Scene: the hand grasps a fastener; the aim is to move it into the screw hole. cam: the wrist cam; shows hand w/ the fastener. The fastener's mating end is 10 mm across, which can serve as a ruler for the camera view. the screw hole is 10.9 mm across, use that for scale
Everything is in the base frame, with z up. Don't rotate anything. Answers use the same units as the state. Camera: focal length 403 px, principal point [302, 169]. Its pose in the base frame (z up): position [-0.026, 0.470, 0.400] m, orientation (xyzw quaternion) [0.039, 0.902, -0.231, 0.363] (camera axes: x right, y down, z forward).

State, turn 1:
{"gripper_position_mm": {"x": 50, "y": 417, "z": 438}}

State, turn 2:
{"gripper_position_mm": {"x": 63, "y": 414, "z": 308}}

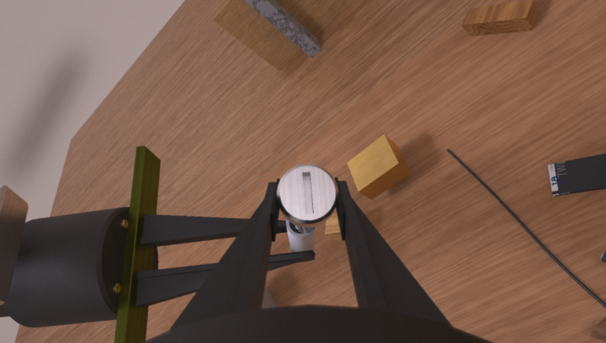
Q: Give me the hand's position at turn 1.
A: {"x": 50, "y": 417, "z": 438}
